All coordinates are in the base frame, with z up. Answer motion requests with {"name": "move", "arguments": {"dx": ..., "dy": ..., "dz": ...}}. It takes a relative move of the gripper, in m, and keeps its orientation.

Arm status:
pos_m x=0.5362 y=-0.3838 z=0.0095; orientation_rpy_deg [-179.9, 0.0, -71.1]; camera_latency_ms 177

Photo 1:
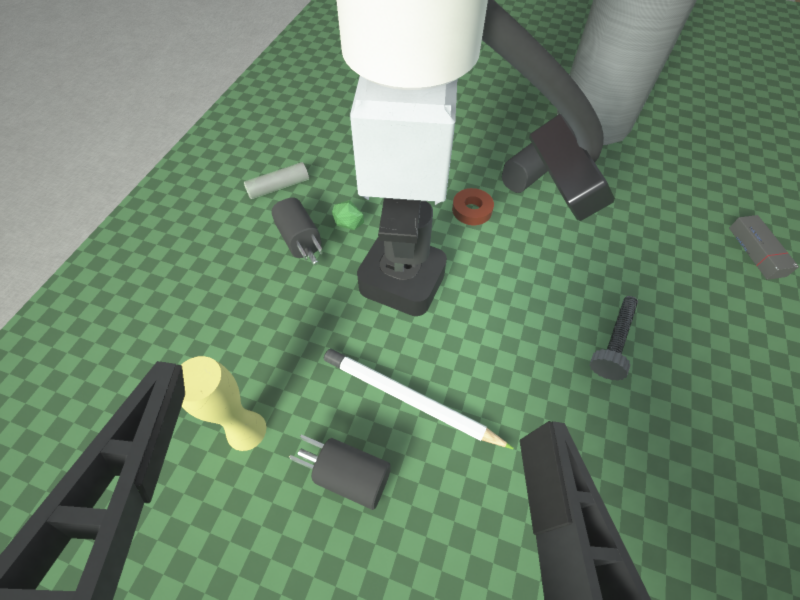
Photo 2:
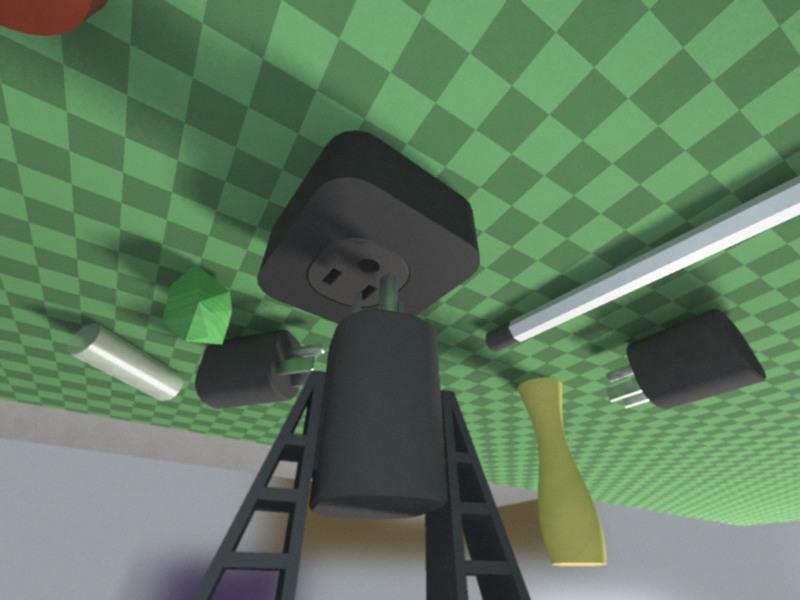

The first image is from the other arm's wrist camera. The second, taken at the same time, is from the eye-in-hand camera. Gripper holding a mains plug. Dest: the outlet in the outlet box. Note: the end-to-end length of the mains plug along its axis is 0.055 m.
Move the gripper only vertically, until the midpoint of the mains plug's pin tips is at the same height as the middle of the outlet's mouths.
{"name": "move", "arguments": {"dx": 0.0000, "dy": 0.0000, "dz": -0.0077}}
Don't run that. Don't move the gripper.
{"name": "move", "arguments": {"dx": 0.0000, "dy": 0.0000, "dz": 0.0000}}
